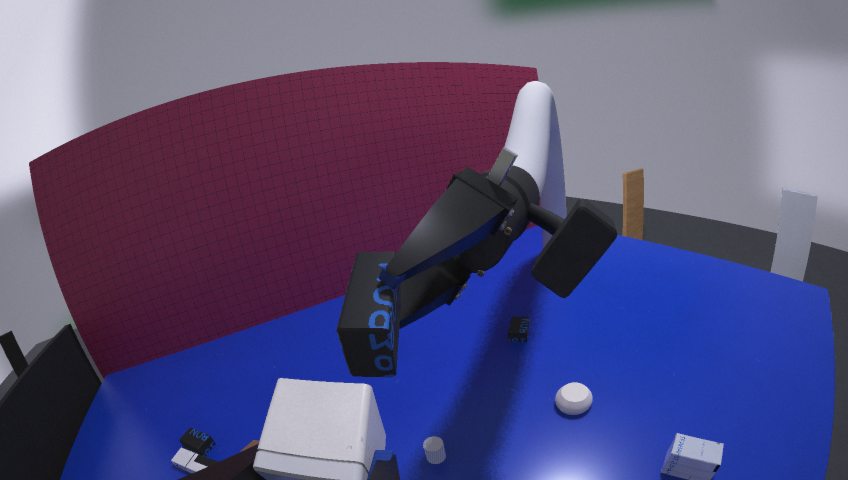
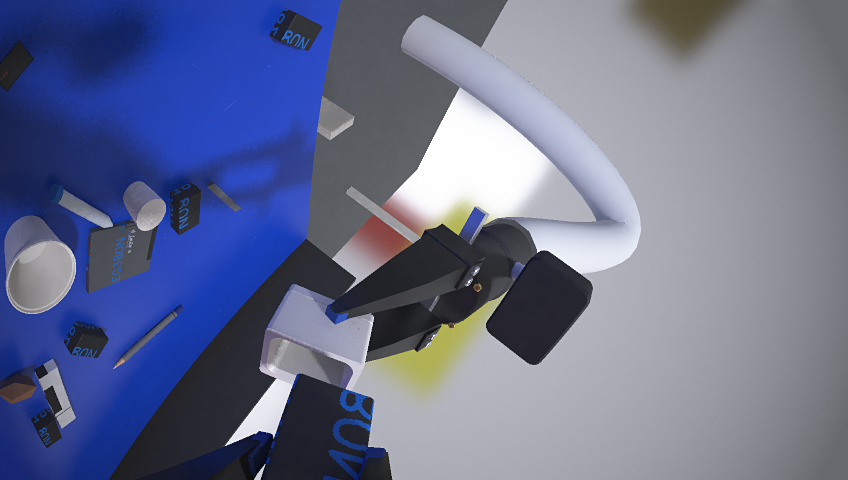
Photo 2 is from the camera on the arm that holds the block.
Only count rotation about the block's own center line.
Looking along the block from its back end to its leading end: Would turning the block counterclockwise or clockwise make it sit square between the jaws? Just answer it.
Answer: Counterclockwise
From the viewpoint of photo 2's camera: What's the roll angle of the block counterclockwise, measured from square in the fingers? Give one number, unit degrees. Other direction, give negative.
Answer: -24
